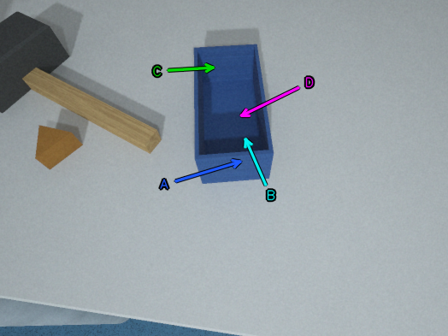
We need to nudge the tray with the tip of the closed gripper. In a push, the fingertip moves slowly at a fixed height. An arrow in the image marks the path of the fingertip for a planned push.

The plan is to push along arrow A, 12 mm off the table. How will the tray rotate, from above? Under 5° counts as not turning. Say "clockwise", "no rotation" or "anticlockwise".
anticlockwise
